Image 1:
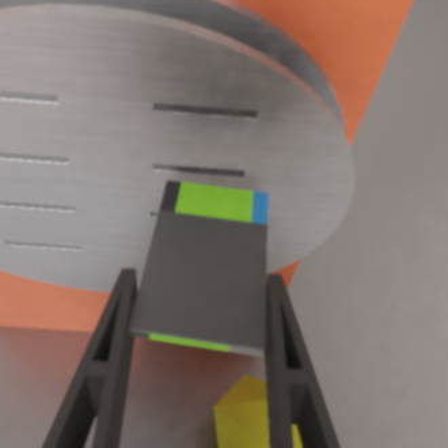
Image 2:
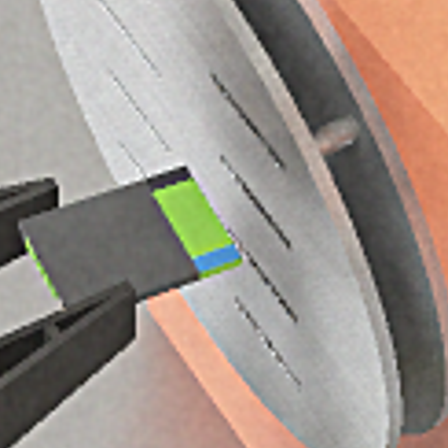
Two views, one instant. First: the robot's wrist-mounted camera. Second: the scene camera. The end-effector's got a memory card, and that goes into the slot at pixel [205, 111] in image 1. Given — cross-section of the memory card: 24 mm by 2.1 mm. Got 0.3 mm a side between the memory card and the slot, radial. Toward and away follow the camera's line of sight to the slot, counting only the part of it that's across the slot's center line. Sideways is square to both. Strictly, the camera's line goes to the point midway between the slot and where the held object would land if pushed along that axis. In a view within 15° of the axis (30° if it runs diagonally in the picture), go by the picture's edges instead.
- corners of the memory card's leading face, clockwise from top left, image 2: [186, 164], [242, 256], [241, 264], [185, 172]
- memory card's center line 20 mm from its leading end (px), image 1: [205, 274]
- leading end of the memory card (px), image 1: [216, 189]
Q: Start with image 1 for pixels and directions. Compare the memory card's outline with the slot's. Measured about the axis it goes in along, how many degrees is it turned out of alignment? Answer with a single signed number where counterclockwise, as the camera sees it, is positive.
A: +3.7 degrees
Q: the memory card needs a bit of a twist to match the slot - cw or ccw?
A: cw
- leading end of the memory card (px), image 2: [213, 214]
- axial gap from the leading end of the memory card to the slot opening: 11 mm
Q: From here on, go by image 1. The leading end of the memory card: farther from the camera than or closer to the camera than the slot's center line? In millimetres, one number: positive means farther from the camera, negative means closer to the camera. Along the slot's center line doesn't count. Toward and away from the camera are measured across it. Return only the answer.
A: 15
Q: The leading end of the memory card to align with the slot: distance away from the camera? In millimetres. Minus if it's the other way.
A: -15
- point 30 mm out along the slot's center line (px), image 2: [98, 208]
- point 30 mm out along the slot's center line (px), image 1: [198, 247]
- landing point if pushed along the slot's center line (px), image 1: [217, 148]
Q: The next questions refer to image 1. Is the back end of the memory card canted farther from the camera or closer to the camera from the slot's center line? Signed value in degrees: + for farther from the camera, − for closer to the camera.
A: -11.3
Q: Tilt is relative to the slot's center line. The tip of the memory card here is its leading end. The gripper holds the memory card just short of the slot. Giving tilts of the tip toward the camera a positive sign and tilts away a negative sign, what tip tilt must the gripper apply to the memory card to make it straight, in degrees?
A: +11.3°
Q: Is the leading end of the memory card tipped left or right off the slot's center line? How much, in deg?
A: 5.5° right
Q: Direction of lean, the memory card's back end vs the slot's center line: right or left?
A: left
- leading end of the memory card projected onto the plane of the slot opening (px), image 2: [264, 183]
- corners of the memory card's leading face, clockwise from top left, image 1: [166, 179], [268, 192], [267, 198], [167, 185]
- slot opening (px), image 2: [248, 122]
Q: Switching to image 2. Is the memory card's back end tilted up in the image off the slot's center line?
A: yes
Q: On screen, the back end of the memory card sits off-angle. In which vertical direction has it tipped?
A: Up
